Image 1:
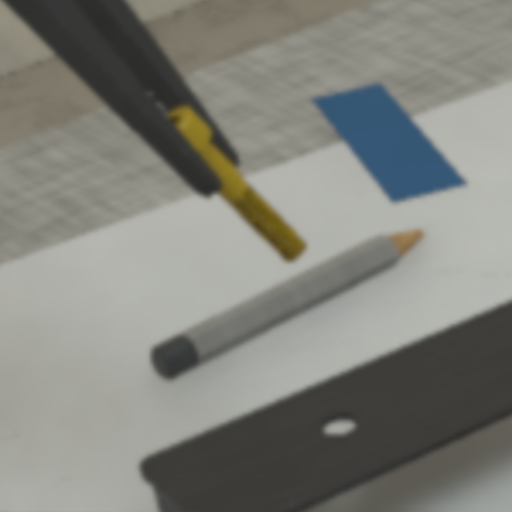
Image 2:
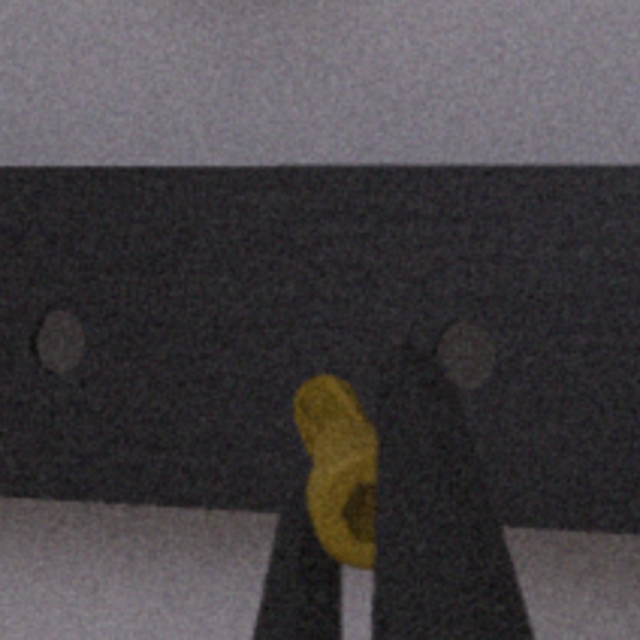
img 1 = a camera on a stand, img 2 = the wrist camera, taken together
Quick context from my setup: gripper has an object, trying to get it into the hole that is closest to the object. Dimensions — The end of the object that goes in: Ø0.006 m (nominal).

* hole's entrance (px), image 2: (463, 354)
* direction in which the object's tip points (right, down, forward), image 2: [-0.13, 0.05, 0.99]
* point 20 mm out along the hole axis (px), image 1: (324, 341)
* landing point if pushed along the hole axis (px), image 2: (472, 385)
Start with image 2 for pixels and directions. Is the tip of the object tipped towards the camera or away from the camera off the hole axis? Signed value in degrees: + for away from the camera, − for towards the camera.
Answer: 29
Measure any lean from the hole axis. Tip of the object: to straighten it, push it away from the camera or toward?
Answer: Toward
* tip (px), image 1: (296, 252)
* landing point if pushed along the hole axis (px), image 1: (327, 419)
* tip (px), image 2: (324, 406)
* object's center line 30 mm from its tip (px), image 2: (364, 491)
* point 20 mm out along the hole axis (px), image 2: (393, 361)
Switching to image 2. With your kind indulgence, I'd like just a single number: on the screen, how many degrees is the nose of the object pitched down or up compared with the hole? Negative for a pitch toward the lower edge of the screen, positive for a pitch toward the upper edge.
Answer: +13°
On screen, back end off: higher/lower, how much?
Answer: Lower, 13°
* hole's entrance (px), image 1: (339, 424)
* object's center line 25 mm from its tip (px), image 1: (210, 165)
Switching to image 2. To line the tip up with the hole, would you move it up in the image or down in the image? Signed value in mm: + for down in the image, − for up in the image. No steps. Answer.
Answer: -3.3
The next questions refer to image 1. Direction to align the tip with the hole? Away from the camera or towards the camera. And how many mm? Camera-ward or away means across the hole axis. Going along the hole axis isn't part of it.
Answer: towards, 2.5 mm
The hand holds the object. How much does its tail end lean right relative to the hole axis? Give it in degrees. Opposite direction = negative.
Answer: -31
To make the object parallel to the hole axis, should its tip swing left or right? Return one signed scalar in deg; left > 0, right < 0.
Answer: 31
